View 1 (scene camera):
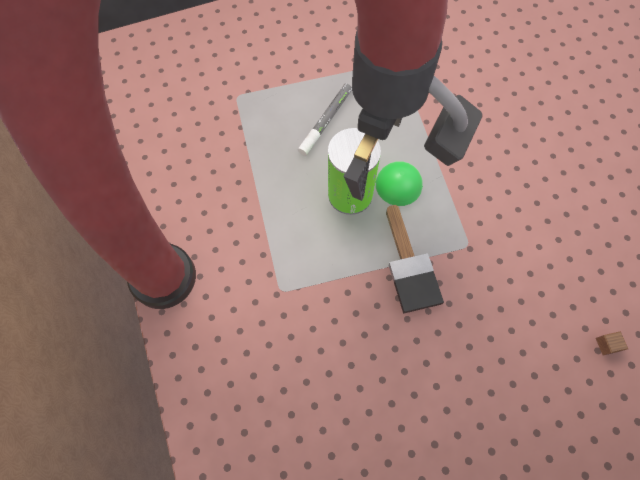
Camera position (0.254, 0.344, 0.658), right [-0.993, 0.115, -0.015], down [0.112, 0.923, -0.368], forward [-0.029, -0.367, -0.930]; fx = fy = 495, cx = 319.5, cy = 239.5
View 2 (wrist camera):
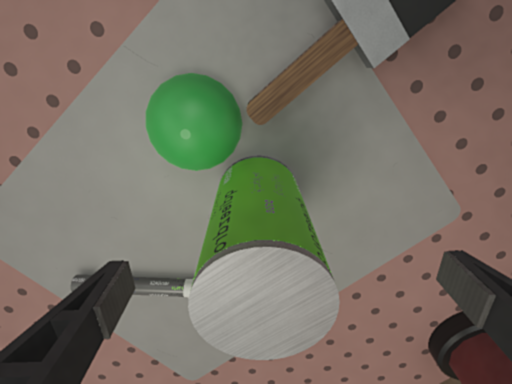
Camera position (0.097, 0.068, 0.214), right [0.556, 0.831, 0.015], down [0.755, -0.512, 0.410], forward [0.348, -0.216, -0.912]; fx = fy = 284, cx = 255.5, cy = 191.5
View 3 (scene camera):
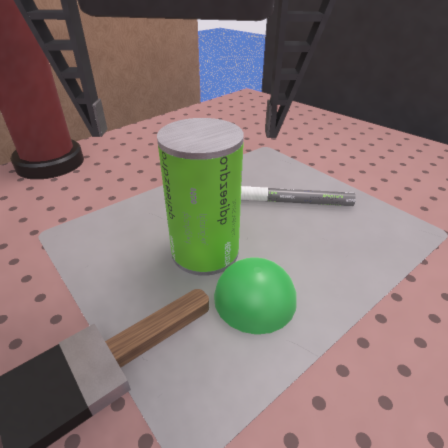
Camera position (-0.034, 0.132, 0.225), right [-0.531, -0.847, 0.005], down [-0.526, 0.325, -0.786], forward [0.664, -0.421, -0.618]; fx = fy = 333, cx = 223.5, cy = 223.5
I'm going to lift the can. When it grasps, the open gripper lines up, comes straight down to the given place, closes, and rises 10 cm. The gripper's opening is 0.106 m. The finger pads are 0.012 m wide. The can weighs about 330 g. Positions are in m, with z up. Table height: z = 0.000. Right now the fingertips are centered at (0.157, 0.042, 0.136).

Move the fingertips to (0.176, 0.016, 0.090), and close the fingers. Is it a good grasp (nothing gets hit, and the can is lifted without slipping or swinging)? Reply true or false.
true
